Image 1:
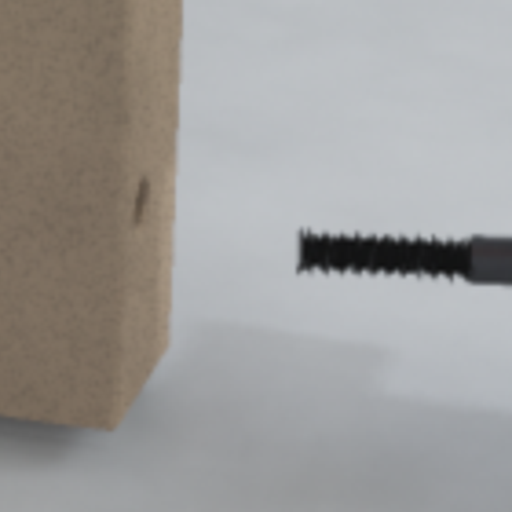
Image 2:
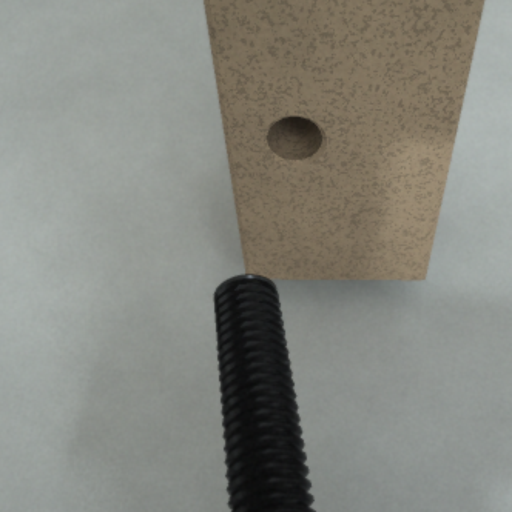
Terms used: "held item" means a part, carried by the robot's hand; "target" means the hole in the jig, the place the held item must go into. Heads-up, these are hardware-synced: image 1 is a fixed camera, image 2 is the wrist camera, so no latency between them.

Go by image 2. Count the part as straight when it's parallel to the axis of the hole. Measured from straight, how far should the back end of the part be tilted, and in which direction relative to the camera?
2°, away from the camera
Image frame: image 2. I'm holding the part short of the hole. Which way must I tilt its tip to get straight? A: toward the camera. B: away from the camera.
A
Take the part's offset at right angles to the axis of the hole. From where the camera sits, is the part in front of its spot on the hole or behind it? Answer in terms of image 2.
behind
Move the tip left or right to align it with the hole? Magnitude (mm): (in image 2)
Right, 6.2 mm
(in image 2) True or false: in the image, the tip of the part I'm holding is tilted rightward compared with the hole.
False
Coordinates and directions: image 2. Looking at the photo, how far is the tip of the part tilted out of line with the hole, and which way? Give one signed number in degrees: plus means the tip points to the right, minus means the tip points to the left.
-11°
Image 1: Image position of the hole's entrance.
[141, 206]
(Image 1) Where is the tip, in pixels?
[297, 251]
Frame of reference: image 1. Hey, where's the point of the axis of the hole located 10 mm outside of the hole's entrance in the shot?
[191, 212]
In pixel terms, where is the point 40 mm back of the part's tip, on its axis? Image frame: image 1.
[505, 261]
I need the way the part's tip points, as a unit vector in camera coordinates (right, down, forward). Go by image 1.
[-1.00, -0.05, 0.08]
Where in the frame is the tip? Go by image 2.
[245, 293]
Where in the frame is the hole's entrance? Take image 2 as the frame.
[294, 142]
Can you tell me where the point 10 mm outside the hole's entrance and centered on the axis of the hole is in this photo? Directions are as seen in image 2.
[292, 177]
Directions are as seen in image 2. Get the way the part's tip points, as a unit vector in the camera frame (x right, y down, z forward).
[-0.13, -0.70, 0.71]
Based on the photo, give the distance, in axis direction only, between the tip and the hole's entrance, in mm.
33.1 mm
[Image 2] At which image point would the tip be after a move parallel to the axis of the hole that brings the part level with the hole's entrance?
[260, 153]
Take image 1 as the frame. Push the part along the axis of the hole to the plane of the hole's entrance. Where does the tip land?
[132, 230]
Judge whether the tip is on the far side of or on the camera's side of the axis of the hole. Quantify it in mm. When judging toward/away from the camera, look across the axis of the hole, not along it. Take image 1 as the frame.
Camera's side, 5.1 mm
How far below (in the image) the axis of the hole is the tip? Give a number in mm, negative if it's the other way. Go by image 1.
4.9
